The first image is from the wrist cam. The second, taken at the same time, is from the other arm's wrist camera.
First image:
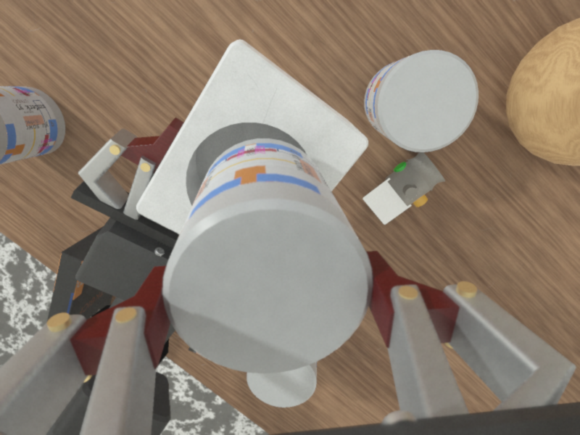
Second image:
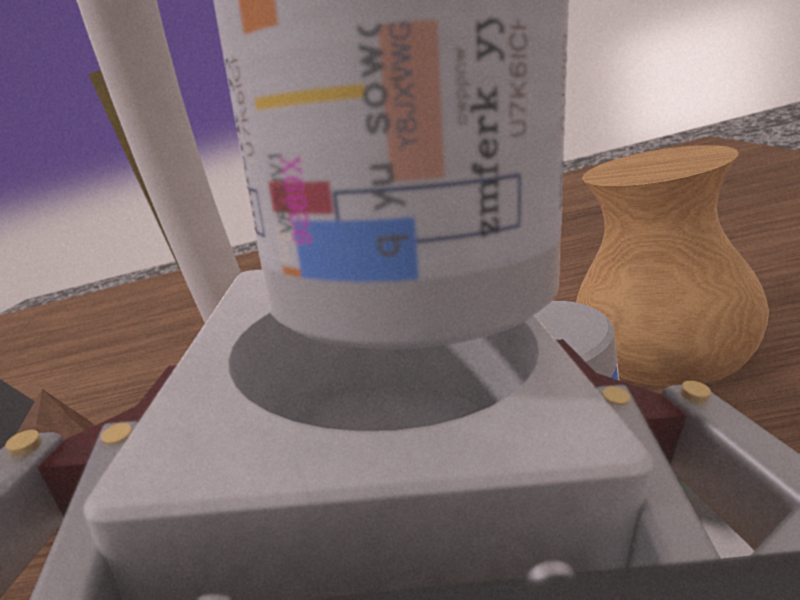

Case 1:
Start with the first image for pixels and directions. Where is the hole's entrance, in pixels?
(251, 186)
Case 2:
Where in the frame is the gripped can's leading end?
(264, 198)
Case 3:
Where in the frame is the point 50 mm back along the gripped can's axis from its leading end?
(267, 250)
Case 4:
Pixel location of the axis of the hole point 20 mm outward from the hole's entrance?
(251, 204)
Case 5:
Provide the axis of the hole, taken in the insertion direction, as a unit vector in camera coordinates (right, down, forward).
[-0.09, -0.46, 0.88]
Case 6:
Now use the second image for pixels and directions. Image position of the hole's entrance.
(384, 337)
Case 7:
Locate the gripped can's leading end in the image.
(412, 292)
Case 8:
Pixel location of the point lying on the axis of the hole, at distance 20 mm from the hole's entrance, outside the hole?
(379, 245)
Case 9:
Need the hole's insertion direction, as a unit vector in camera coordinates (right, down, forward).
[0.03, 0.92, 0.38]
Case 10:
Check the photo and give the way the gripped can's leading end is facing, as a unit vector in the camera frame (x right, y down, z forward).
[0.08, 0.94, 0.33]
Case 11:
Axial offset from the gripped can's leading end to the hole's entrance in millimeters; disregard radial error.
9.1 mm
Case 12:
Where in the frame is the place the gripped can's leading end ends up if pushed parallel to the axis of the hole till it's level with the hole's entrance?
(413, 332)
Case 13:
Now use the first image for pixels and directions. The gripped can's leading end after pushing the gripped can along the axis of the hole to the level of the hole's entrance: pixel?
(263, 190)
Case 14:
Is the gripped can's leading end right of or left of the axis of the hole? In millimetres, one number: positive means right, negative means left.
6.0
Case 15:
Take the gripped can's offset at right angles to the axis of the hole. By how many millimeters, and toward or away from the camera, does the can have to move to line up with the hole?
2.3 mm toward the camera.
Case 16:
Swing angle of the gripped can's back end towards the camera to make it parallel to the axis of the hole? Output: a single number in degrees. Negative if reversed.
-4
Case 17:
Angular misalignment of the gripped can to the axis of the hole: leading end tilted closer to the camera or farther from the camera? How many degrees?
farther, 4°
